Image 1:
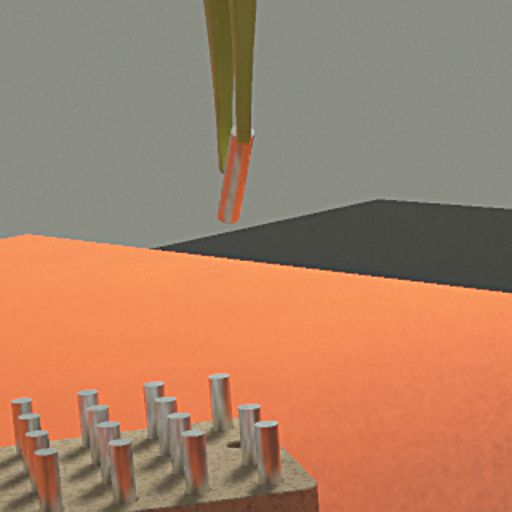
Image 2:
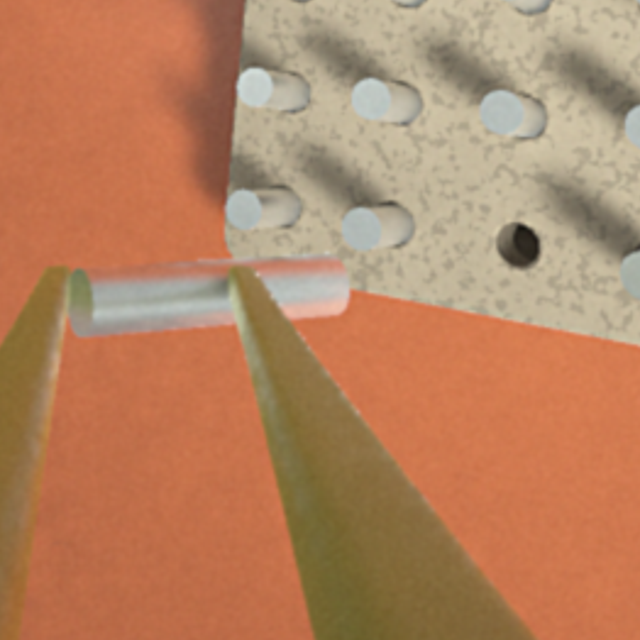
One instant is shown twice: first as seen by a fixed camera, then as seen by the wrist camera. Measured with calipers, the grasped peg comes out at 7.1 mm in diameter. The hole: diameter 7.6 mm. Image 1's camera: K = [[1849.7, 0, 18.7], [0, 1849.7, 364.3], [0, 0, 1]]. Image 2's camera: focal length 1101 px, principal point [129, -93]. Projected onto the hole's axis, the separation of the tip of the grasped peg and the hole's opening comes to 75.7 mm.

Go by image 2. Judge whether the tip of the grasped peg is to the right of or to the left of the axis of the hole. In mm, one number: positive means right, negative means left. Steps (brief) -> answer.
Tip at [331, 283], hole at [517, 244]
Gap along the axis ≈ 75.7 mm
Pushed straight in, it lands at [479, 245]
Its miss has a component of 38.1 px left
Scale that way ≈ 5.81 px/mm
Offset = 38.1 / 5.81 = 6.6 mm
Final answer: -6.6
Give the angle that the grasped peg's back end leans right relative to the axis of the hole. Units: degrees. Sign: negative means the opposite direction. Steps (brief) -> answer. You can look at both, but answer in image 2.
Tip at [331, 283]
30 mm back along its center line: [107, 300]
If it were straight, that would be at [224, 311]
The difference has a component of 139.7 px left
At about 8.53 px/mm, that's 139.7 / 8.53 = 16.4 mm
Its back end leans asin(16.4 / 30) = 33° that way, so its tip points right
Final answer: -33
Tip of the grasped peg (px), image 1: [228, 216]
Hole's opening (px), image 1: [237, 444]
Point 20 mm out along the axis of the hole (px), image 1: [233, 384]
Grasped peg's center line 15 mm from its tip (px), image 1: [234, 179]
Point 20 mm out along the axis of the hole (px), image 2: [491, 252]
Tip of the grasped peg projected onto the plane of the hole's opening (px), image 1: [245, 448]
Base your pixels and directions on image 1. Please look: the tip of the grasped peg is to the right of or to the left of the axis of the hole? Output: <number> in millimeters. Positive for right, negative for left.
2.5
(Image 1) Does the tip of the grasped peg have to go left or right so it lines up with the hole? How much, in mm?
2.5 mm left
